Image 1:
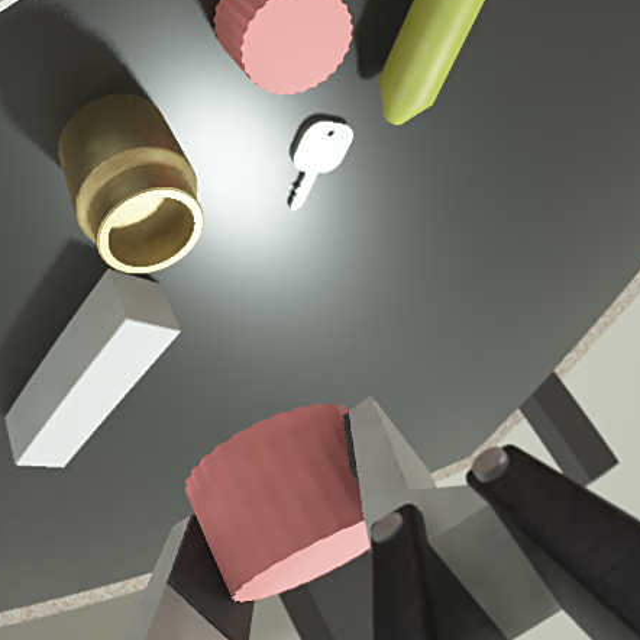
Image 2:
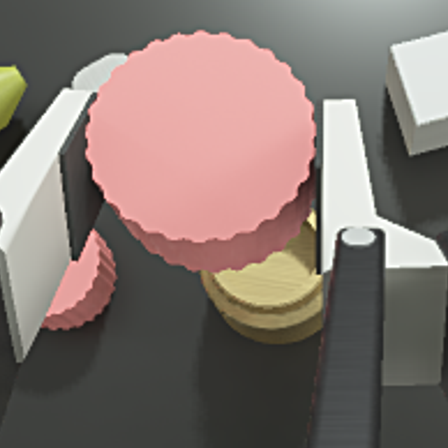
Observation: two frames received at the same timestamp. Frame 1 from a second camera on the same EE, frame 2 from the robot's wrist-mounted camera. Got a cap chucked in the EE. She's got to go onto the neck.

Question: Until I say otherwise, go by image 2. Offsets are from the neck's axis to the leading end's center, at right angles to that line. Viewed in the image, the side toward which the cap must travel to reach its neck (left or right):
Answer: Right
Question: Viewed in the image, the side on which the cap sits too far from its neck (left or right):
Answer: Left
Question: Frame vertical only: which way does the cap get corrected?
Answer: Toward the top
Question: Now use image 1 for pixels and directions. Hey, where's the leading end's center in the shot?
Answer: (271, 457)
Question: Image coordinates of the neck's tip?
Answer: (152, 233)
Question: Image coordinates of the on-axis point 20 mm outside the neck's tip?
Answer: (170, 276)
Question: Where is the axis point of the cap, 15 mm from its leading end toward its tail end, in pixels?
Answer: (299, 513)
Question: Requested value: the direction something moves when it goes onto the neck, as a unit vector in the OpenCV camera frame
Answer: [-0.43, -0.74, 0.52]
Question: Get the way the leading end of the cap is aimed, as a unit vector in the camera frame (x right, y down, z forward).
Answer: [-0.43, -0.74, 0.52]
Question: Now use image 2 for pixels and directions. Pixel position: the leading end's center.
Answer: (214, 176)
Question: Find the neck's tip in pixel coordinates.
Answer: (267, 249)
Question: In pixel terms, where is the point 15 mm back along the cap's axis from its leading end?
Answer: (206, 153)
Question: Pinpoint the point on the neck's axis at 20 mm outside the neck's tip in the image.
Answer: (263, 233)
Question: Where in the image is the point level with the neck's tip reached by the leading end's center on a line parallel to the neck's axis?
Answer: (247, 264)
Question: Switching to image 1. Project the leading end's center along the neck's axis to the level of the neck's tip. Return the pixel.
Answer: (155, 215)
